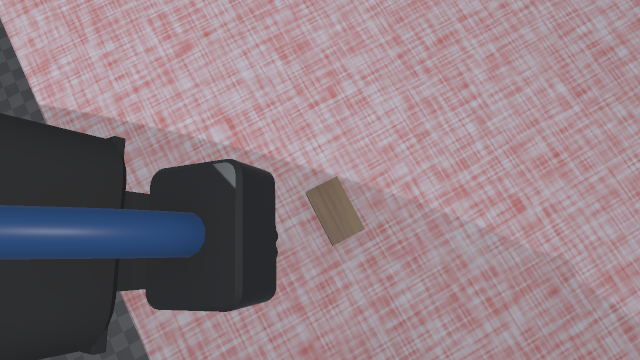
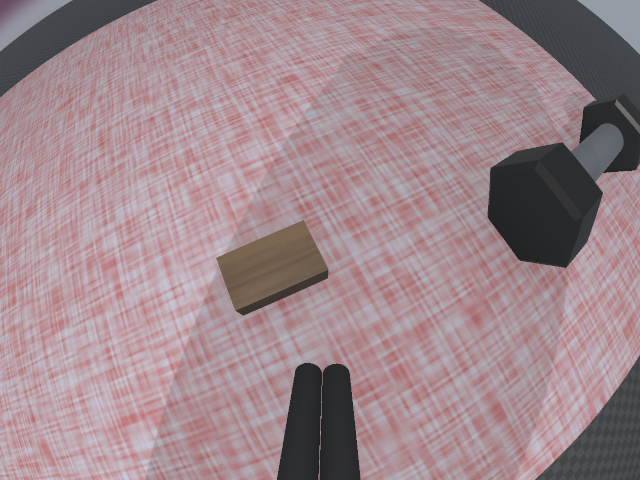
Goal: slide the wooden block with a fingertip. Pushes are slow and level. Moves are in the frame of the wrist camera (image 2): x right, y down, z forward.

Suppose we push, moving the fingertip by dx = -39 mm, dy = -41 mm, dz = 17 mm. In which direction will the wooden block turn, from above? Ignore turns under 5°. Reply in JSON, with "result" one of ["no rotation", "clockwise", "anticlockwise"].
{"result": "clockwise"}
